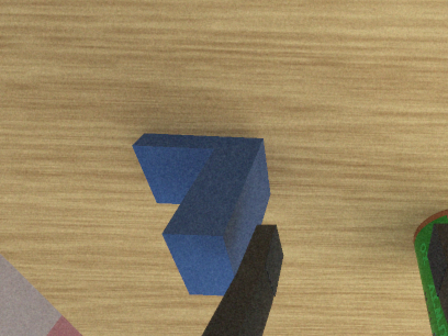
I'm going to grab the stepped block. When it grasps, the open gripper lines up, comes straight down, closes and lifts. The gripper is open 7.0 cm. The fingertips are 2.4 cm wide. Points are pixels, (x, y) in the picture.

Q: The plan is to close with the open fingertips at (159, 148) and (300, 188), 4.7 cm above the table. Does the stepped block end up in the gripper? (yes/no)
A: no
